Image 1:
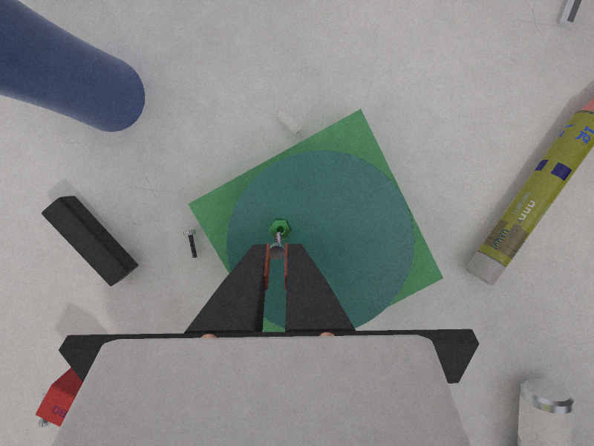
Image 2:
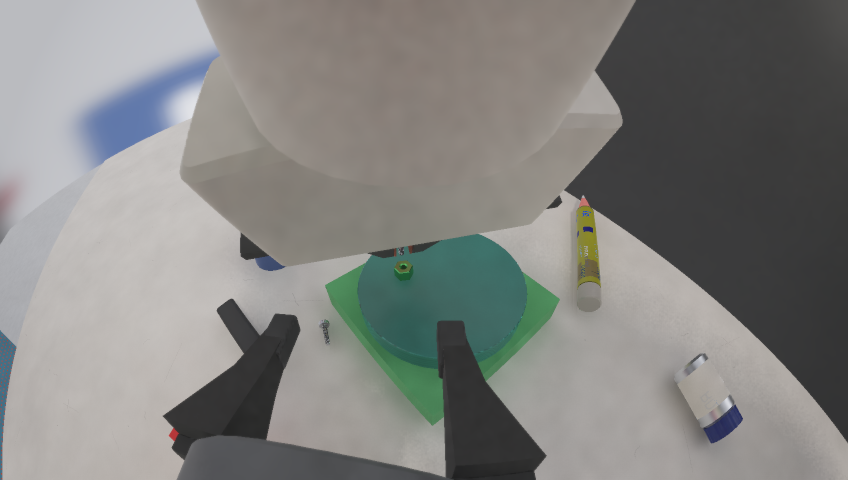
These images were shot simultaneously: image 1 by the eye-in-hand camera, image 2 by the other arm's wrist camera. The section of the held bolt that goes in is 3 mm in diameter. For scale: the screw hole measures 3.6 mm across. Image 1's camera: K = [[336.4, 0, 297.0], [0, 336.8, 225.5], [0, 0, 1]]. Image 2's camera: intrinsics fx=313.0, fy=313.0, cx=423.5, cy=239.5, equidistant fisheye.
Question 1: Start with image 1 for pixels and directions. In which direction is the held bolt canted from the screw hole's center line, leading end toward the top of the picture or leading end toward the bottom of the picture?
Up
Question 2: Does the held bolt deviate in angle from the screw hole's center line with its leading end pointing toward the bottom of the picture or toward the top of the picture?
Up
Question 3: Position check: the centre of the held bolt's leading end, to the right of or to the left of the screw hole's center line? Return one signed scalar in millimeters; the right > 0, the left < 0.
-0.5
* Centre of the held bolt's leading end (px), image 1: (278, 234)
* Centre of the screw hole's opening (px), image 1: (280, 230)
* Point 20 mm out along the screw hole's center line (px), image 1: (279, 237)
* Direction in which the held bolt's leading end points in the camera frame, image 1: [0.00, -0.43, 0.91]
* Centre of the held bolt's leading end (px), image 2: (401, 253)
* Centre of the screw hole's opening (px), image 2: (403, 266)
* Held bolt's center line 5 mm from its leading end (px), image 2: (401, 248)
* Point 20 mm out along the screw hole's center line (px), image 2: (401, 240)
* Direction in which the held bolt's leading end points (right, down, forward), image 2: [-0.03, 0.52, 0.85]
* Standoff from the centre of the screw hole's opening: 11.1 mm
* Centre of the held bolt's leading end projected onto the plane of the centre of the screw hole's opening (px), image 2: (402, 267)
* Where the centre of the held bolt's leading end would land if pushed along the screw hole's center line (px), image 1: (279, 230)
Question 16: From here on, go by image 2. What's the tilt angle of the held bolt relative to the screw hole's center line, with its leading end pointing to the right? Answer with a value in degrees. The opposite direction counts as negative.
0
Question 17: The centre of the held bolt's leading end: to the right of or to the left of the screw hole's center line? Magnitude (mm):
Left, 0.5 mm
